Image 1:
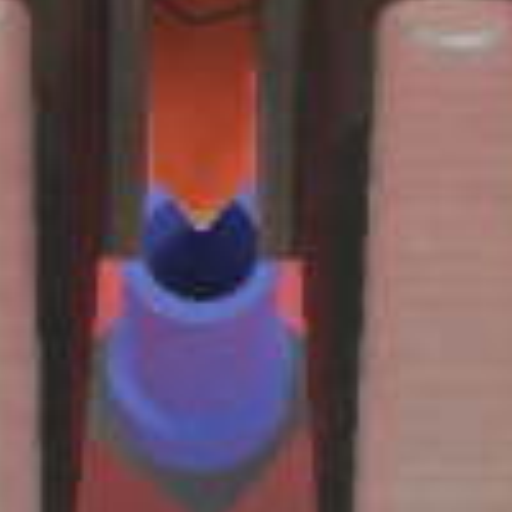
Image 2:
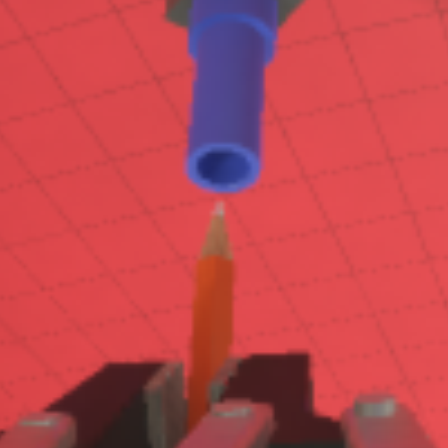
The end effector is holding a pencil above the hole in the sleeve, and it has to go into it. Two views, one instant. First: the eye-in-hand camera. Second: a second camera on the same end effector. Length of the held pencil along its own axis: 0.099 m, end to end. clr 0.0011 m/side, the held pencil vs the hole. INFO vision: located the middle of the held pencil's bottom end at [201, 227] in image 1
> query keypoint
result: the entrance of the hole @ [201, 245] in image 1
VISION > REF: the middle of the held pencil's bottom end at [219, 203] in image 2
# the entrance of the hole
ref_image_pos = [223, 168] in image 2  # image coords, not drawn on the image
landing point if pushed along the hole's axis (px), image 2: [221, 162]
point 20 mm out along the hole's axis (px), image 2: [217, 261]
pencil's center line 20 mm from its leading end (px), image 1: [202, 133]
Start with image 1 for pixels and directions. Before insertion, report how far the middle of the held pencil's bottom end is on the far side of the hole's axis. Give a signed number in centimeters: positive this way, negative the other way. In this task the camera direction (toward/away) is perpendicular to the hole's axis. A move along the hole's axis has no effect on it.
-0.2
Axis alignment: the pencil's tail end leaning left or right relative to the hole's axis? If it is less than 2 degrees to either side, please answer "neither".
neither
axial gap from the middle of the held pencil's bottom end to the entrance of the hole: 0.9 cm
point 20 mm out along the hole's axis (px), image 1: [202, 158]
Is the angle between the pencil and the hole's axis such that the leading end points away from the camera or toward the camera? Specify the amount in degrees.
0 degrees
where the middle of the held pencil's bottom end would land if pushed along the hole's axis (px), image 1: [200, 263]
